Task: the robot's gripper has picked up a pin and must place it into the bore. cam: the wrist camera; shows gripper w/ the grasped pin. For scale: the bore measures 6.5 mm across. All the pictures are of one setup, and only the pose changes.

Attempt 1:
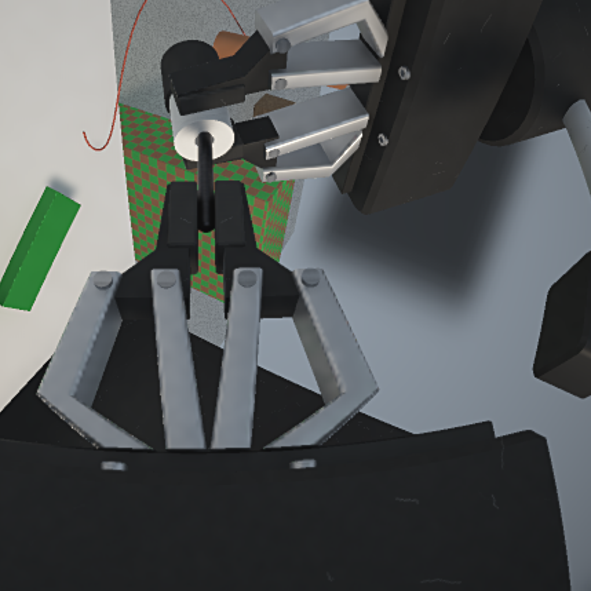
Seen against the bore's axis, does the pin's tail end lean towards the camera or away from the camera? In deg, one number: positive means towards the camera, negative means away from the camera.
5.9
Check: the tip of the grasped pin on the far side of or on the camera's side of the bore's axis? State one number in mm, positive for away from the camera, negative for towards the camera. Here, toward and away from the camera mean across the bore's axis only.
-4.5
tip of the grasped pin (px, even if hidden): [204, 135]

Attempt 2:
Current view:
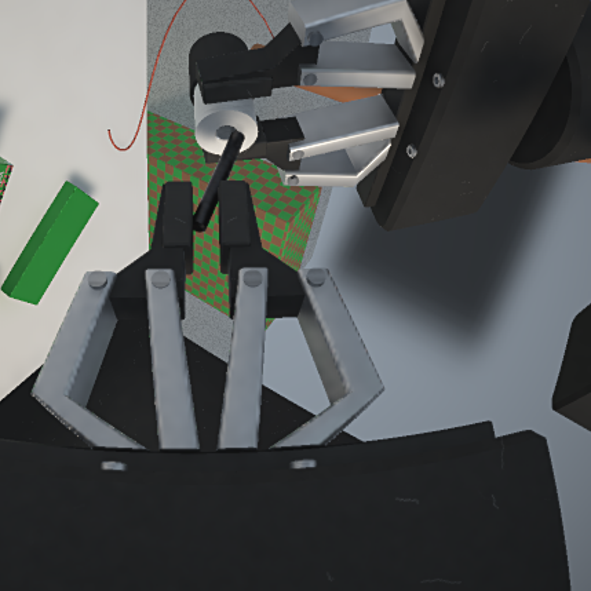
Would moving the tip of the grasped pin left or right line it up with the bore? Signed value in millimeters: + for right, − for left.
-3.7
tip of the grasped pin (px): [238, 135]

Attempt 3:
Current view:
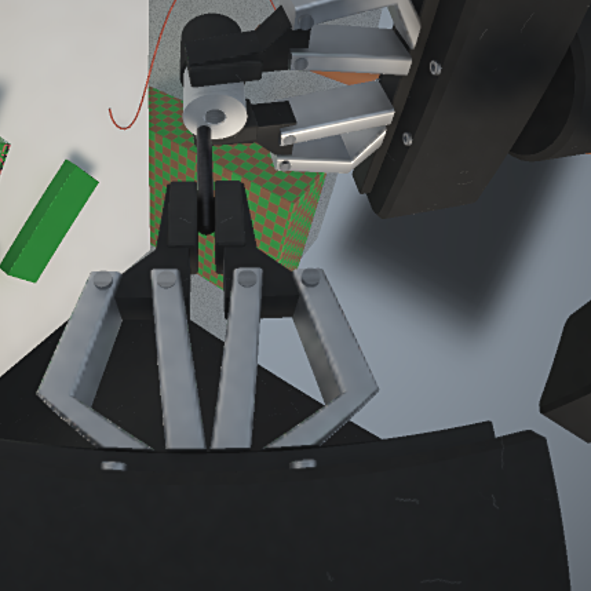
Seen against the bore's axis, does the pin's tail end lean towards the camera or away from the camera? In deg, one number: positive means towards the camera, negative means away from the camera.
-1.0
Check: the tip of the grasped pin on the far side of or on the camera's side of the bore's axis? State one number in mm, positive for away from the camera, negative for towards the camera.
4.2
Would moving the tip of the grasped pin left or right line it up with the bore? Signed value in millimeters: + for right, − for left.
3.6
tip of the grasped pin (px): [203, 129]
